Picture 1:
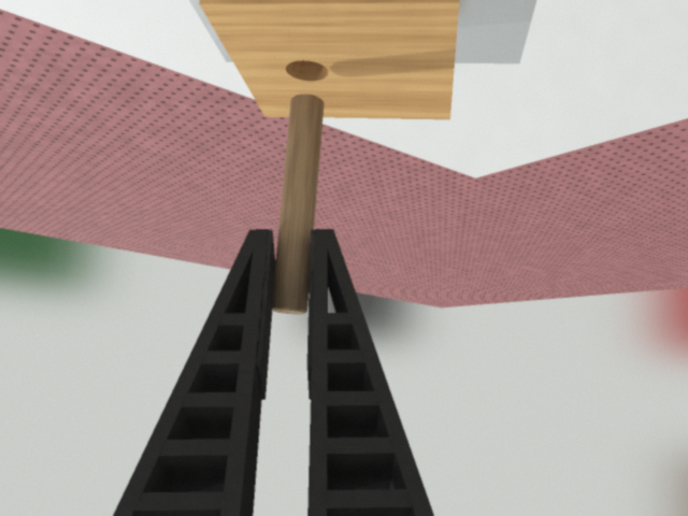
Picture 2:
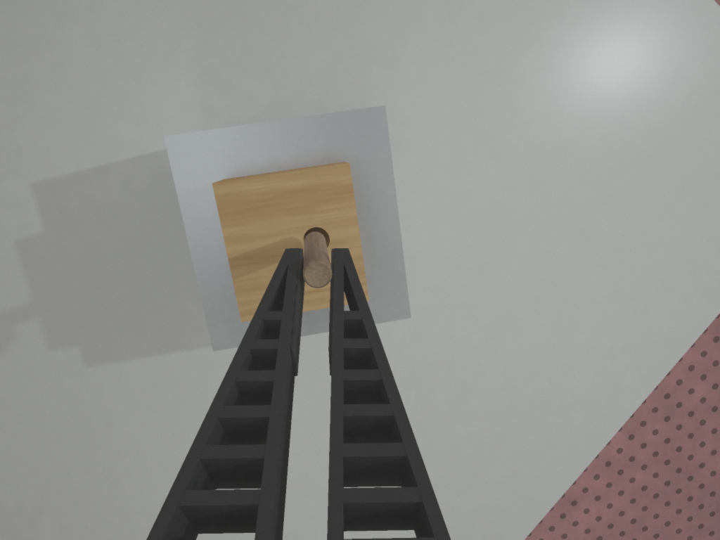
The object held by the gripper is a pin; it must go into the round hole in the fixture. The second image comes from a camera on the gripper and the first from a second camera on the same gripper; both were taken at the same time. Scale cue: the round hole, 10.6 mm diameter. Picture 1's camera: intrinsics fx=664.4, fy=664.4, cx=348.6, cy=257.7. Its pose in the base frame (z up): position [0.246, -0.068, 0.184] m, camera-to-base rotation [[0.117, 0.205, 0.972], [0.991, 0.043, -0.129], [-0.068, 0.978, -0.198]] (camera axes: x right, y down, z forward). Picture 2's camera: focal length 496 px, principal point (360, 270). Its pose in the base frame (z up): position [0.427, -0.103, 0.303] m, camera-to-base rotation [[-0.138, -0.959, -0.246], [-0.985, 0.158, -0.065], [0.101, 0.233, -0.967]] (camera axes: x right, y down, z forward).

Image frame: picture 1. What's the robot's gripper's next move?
It's lined up and straight, so push it straight in.
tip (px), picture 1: (307, 100)
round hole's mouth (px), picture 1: (307, 71)
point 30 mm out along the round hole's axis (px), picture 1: (296, 188)
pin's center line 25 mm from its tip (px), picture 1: (299, 199)
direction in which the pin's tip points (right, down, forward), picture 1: [0.07, -0.98, 0.20]
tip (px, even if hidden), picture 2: (315, 241)
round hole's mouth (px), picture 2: (316, 240)
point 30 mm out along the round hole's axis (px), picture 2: (317, 255)
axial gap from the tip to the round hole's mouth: 7.3 mm
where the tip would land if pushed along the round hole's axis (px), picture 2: (314, 238)
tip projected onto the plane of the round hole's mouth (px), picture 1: (310, 72)
